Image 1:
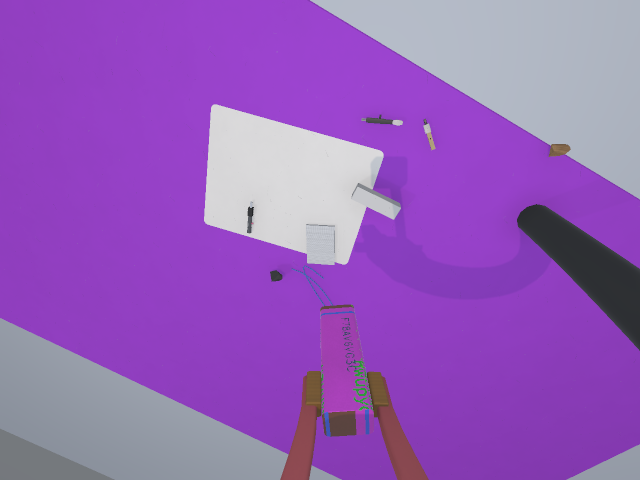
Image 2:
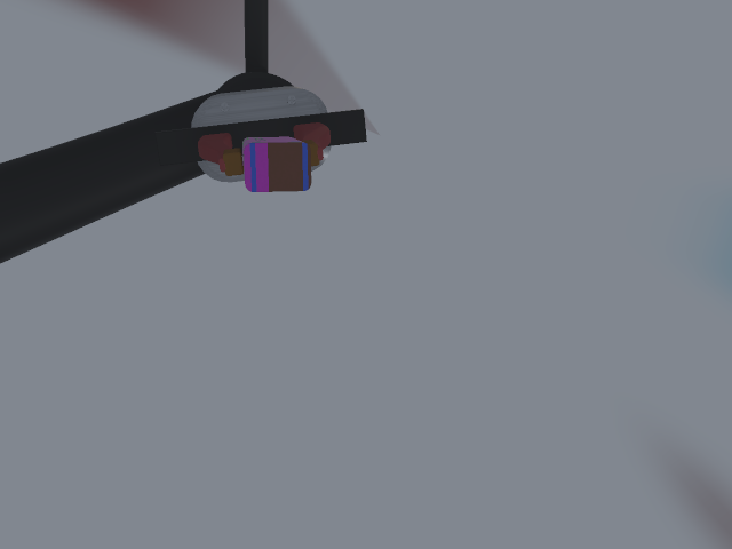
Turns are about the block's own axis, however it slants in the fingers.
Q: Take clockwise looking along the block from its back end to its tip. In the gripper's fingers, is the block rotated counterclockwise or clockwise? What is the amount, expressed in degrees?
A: counterclockwise, 6°

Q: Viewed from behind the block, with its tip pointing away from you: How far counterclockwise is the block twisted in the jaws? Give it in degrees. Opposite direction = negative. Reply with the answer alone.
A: 6
